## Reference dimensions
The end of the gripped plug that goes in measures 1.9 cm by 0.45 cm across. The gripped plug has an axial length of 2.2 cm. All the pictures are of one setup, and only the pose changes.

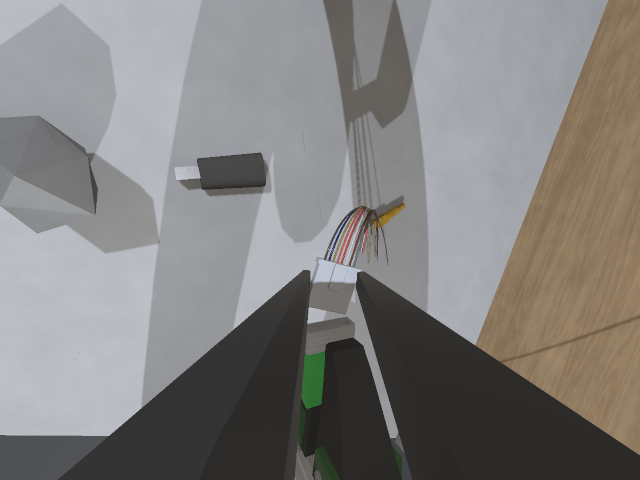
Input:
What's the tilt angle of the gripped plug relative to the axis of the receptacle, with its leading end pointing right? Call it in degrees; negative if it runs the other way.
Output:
-16
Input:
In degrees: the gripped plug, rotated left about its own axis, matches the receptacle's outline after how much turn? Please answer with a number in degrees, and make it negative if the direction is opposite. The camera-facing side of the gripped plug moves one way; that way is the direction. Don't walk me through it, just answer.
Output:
-8
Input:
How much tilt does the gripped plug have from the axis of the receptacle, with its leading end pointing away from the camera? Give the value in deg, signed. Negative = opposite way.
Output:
-8
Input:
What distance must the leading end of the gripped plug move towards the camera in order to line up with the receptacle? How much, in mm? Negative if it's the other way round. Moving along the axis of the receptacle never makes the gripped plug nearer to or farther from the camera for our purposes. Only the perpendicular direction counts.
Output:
7.0
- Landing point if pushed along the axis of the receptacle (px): (324, 316)
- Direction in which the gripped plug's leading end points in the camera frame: [-0.29, 0.95, 0.07]

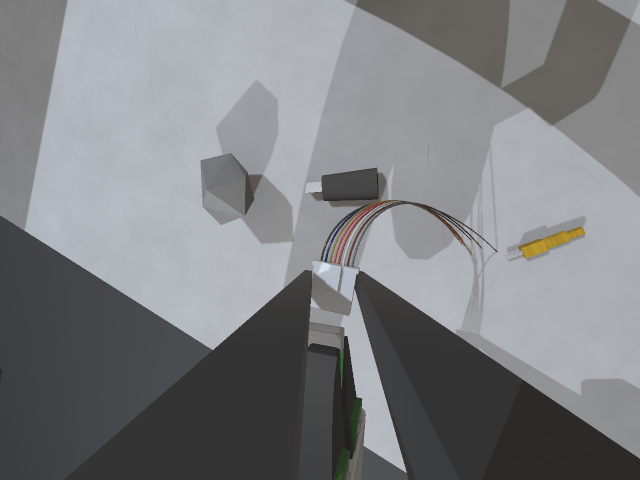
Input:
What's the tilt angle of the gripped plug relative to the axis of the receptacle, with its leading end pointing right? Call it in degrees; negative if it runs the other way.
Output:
-6
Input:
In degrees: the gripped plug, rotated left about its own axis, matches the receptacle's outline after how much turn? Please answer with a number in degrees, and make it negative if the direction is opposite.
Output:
3
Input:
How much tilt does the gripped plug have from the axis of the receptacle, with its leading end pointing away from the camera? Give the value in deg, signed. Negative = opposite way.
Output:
0
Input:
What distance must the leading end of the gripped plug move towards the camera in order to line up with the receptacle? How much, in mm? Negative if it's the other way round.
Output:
1.2
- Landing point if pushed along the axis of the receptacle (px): (328, 326)
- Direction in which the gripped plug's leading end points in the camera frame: [-0.14, 0.97, 0.17]

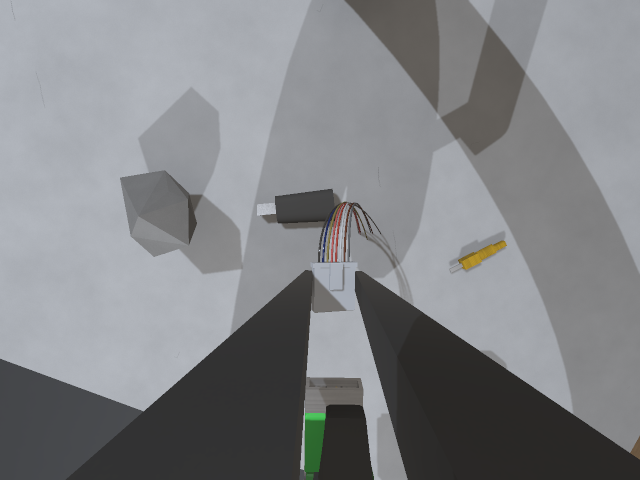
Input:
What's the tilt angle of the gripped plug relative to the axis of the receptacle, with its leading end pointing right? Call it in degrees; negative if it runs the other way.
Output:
0
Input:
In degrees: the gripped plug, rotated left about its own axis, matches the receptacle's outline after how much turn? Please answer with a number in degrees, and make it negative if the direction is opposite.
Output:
16
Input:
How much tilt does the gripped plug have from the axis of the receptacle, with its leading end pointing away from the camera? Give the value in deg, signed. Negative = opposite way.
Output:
-5
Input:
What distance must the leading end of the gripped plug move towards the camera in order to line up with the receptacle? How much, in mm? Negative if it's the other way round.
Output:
18.4
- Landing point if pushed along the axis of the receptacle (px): (332, 358)
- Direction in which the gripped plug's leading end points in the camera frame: [-0.01, 1.00, 0.03]
